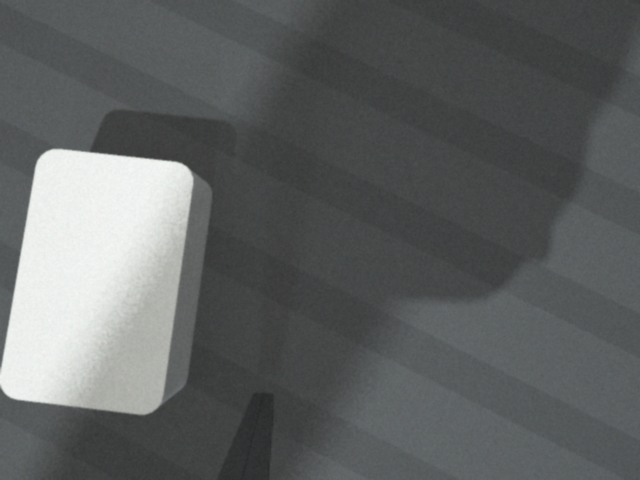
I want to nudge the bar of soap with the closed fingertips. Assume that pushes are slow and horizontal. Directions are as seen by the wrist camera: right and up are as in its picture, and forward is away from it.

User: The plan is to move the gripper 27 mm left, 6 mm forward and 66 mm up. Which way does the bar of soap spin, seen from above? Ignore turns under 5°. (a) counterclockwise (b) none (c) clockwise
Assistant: a

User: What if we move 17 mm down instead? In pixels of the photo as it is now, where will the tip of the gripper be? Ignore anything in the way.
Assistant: (264, 447)

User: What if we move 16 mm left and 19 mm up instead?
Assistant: (217, 341)
